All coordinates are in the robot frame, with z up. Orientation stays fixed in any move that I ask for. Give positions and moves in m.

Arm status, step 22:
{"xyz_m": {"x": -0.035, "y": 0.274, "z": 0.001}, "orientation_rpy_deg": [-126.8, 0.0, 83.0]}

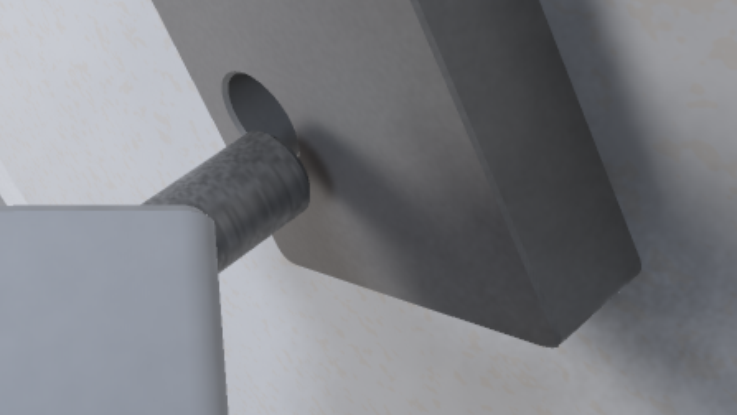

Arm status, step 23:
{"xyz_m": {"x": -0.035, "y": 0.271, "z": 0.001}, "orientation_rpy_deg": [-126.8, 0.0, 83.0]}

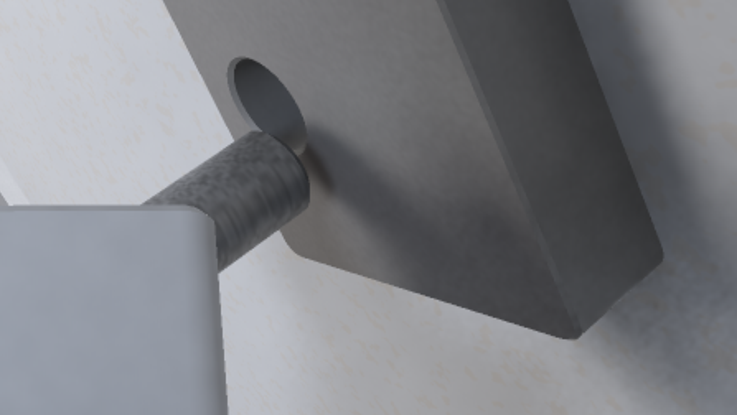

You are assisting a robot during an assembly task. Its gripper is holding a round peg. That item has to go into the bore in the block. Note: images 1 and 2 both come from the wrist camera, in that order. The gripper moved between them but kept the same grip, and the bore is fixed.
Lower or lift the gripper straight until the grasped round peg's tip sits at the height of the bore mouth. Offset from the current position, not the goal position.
{"x": 0.000, "y": 0.000, "z": -0.004}
